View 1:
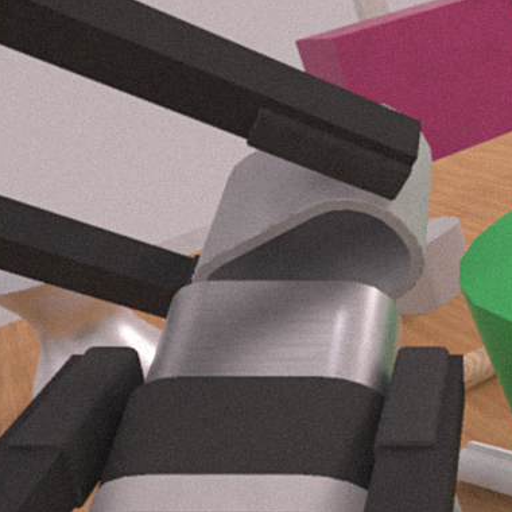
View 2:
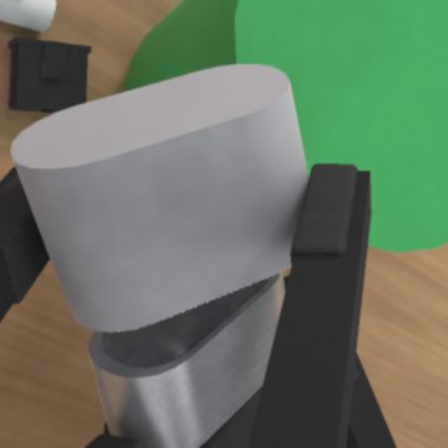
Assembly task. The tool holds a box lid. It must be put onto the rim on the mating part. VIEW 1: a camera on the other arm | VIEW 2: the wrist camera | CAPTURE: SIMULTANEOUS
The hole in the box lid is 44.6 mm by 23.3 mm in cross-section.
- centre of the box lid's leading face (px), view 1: [306, 279]
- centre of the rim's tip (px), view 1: [288, 319]
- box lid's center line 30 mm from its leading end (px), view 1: [326, 188]
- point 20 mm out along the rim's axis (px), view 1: [305, 245]
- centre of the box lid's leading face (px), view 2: [198, 262]
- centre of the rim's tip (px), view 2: [191, 302]
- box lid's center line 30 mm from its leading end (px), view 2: [161, 129]
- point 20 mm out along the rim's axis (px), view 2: [176, 220]
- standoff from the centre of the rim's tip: 9.0 mm
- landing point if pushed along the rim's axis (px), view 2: [205, 298]
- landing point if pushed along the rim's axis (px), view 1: [298, 314]
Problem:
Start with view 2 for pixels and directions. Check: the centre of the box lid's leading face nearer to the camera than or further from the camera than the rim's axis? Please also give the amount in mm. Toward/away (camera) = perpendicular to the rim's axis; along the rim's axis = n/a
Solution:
further, 0.3 mm
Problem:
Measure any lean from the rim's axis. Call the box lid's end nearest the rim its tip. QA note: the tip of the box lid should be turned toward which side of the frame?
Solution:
Left
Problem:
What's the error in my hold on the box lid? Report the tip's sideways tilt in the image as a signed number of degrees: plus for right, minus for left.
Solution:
5°
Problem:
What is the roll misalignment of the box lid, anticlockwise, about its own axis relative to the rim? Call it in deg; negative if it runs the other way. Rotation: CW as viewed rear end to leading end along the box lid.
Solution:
-30
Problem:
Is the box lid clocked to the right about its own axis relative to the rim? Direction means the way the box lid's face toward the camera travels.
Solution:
no
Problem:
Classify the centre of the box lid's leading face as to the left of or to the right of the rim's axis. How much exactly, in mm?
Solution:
right, 2.7 mm
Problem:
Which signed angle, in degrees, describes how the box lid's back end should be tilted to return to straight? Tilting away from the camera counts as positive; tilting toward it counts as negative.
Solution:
-3°
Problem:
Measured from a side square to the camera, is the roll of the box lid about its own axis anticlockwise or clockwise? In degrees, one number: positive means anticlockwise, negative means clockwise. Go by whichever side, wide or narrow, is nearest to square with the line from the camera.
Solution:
7
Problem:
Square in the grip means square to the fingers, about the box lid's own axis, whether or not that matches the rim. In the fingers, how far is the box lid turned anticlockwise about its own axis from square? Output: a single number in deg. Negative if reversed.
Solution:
30
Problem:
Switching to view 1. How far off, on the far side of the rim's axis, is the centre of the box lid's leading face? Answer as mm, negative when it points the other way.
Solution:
-2.2
